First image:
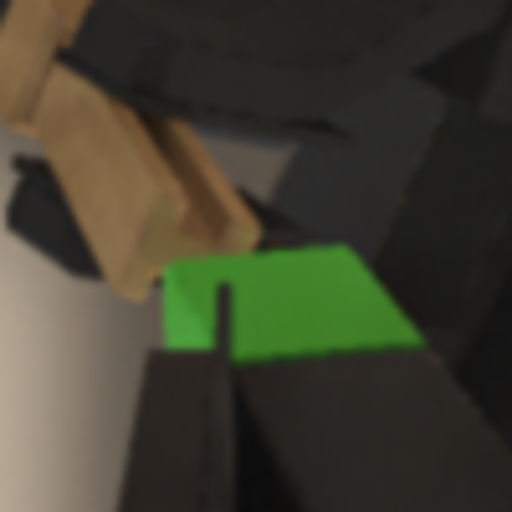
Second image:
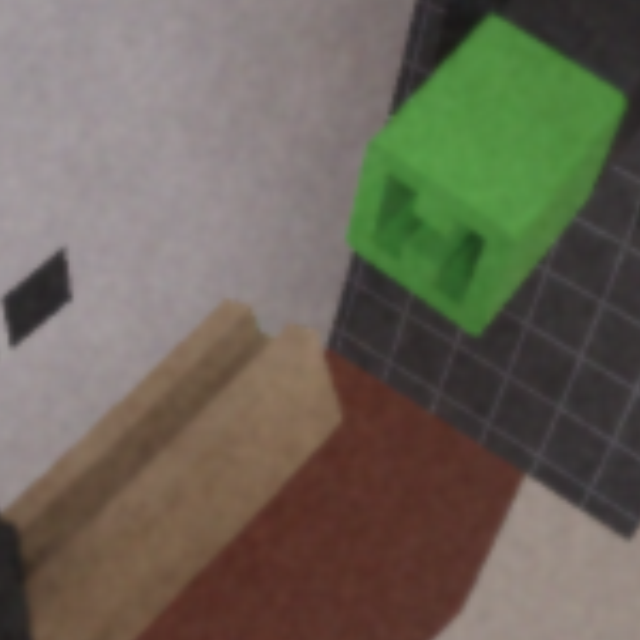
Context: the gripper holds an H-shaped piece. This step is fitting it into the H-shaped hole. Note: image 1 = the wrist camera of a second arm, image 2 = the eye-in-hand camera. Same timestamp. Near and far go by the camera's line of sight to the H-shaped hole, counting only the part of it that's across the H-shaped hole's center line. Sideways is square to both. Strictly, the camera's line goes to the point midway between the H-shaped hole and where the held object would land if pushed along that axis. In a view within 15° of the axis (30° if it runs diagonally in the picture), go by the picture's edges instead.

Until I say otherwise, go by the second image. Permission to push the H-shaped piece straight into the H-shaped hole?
No. Roll the H-shaped piece 25° clockwise, as seen from its tail end. Shift the H-shaped piece 1.5 mm down in the image and 1.3 mm toward the camera. Then slide it straight in.
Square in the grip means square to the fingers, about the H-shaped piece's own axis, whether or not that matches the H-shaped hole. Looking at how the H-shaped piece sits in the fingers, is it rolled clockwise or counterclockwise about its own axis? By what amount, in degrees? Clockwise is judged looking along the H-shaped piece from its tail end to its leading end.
counterclockwise, 1°
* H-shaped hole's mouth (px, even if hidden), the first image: (259, 343)
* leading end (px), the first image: (188, 263)
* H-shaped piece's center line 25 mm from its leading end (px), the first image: (120, 147)
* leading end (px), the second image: (289, 353)
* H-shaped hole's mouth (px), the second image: (425, 241)
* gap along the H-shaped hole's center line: 11.9 mm
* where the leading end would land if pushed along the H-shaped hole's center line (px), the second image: (401, 233)
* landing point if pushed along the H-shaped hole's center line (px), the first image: (229, 333)
